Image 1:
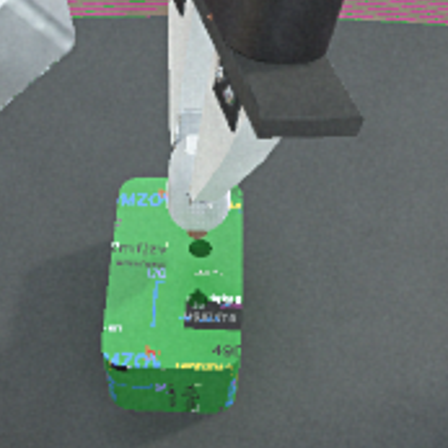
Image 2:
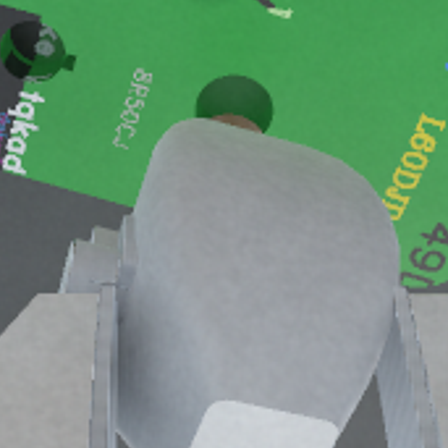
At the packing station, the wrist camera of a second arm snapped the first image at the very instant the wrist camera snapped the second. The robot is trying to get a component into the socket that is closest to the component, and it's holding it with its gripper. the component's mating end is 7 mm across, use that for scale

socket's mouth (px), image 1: (200, 248)
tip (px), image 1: (197, 231)
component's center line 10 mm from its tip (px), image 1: (198, 211)
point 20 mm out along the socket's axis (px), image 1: (201, 212)
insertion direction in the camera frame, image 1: [-0.01, 0.54, 0.84]
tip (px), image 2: (227, 146)
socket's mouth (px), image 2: (234, 110)
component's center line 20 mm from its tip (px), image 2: (239, 274)
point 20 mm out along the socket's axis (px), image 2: (231, 211)
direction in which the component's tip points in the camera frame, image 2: [0.00, -0.61, 0.79]
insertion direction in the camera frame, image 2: [0.06, -0.59, 0.81]
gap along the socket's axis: 11 mm
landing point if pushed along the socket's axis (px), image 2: (229, 98)
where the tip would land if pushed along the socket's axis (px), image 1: (196, 250)

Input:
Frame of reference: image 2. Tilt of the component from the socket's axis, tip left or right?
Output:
left

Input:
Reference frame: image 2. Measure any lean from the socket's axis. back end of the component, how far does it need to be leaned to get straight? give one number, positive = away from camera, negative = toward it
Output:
-2°

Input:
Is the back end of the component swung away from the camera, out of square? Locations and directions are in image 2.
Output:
Yes

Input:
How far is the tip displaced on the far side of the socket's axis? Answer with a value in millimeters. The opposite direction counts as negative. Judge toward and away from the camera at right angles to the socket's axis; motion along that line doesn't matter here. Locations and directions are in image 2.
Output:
-1

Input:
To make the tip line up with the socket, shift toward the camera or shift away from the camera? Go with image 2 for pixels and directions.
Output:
away

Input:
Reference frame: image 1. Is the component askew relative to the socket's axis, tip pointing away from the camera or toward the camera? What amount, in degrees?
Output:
4° toward

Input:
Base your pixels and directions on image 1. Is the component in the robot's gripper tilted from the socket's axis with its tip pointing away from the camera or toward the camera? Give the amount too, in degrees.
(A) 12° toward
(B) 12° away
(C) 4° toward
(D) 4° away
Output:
C

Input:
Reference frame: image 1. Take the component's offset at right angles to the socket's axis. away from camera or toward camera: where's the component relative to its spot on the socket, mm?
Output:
toward camera, 1 mm

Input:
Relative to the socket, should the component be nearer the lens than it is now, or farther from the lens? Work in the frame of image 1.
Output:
Farther
